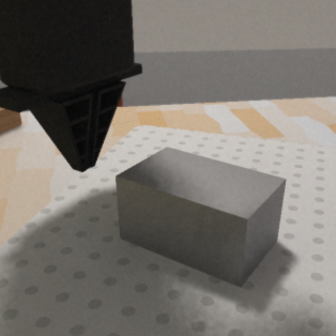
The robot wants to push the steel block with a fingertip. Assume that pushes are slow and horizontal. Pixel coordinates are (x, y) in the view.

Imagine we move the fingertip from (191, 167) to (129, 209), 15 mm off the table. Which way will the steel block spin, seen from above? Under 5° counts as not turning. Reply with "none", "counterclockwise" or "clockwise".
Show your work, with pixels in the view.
In the view, it goes mostly left.
The center of mass is at (200, 209). Projected to the push's height, it's at (199, 216).
The push's line passes above the center of mass.
Pushing left, above the center of mass, turns it counterclockwise.
Answer: counterclockwise
